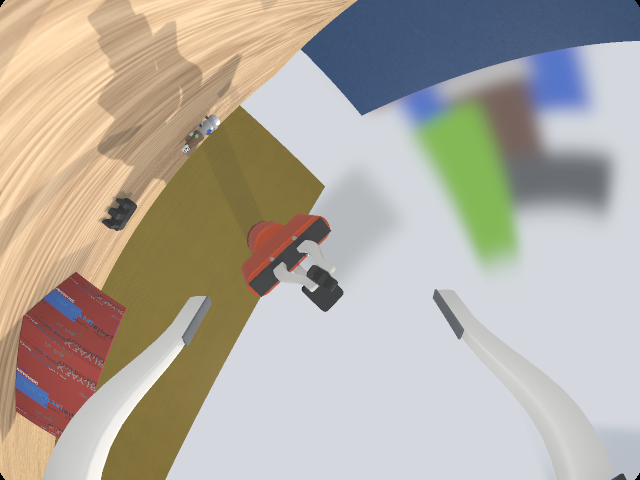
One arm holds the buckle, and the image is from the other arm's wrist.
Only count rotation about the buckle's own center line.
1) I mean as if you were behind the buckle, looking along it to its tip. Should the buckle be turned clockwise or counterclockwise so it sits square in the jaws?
Counterclockwise
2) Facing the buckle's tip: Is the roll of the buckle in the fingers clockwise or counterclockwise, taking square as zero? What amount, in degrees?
Counterclockwise, 9°
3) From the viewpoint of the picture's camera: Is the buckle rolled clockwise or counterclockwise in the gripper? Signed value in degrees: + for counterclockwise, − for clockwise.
9
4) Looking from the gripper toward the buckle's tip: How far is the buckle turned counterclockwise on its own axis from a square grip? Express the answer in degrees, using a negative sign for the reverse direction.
-9
